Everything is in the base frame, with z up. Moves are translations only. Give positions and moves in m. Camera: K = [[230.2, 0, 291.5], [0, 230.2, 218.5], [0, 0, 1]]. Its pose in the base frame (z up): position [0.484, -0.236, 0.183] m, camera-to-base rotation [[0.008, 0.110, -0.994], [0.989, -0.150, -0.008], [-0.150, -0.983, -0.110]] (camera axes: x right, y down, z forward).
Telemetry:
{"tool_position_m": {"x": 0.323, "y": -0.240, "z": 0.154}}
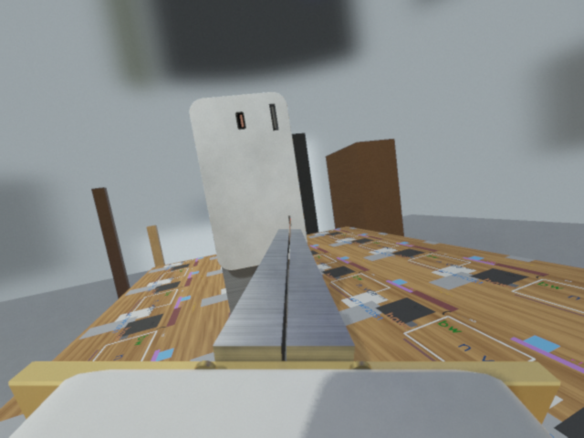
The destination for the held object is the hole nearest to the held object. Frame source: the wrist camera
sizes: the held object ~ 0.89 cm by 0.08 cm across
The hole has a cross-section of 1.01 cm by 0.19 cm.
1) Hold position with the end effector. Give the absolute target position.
{"x": 0.323, "y": -0.240, "z": 0.154}

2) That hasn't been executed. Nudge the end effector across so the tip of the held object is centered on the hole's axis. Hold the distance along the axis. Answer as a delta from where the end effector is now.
{"x": 0.000, "y": 0.002, "z": -0.002}
